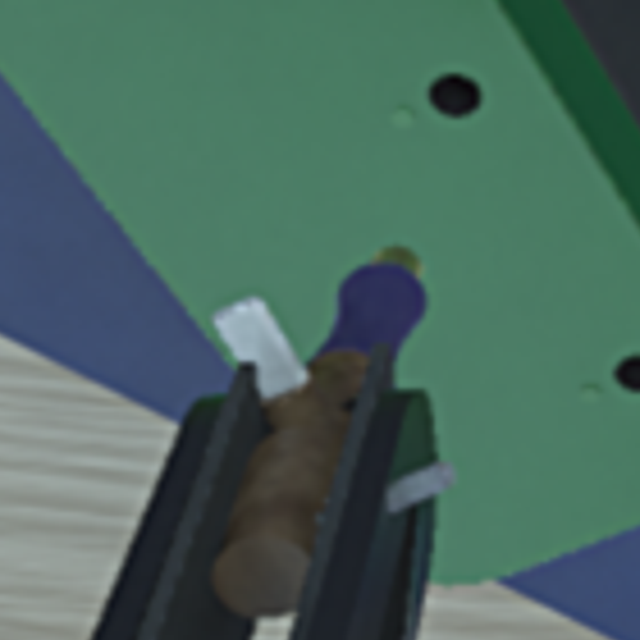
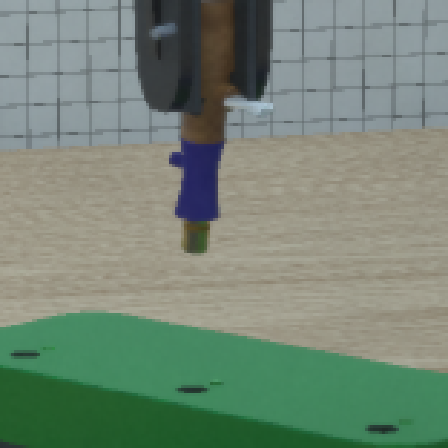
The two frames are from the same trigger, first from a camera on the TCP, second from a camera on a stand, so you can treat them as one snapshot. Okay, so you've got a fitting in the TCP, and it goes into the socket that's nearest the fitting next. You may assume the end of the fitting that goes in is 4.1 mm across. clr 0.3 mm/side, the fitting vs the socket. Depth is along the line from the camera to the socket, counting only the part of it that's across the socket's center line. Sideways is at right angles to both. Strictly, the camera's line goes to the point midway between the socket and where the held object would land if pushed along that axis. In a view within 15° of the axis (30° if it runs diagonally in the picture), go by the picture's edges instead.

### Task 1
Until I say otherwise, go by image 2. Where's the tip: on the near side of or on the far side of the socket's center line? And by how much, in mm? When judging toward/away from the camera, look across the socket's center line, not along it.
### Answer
2.2 mm to the far side
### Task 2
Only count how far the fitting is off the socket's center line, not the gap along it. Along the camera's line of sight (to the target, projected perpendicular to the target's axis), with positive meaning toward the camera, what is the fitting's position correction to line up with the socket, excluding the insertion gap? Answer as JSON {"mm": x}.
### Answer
{"mm": 2.2}
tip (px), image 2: (194, 250)
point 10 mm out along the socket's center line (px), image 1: (435, 160)
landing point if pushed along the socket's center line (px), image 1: (443, 113)
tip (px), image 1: (397, 264)
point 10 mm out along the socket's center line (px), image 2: (192, 326)
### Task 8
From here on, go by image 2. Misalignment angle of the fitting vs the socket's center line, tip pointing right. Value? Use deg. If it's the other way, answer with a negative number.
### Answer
-4.0
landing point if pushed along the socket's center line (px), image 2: (194, 386)
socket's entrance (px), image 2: (192, 389)
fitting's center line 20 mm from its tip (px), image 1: (339, 401)
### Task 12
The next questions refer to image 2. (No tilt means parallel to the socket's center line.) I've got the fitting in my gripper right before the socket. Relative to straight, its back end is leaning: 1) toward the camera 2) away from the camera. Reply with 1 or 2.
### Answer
1
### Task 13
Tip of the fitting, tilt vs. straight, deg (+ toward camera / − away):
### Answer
-8.3°
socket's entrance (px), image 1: (455, 95)
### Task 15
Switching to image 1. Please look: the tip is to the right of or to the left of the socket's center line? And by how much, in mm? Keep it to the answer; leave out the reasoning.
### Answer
0.5 mm left
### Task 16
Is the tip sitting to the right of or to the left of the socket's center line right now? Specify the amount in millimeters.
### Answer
0.5 mm left
